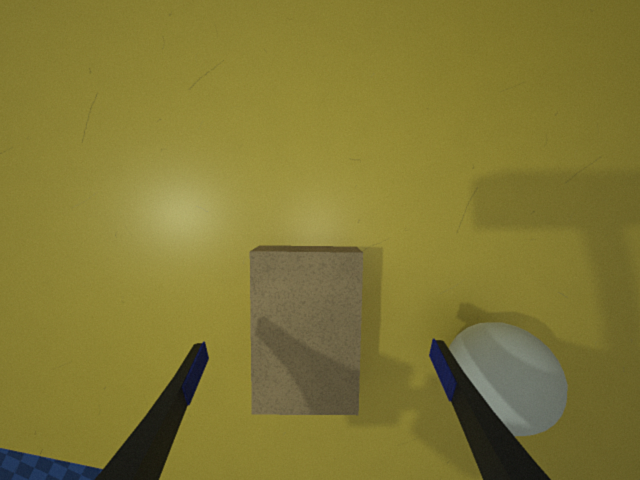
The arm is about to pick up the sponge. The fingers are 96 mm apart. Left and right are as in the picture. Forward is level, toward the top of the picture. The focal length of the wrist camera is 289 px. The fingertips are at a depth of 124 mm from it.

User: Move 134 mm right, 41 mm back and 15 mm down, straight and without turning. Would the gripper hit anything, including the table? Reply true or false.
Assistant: true

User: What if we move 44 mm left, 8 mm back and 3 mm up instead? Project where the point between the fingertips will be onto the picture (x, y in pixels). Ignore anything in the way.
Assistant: (215, 369)

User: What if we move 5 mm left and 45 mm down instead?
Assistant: (310, 312)

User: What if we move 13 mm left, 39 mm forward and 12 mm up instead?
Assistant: (284, 264)

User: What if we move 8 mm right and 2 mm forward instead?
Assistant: (336, 342)
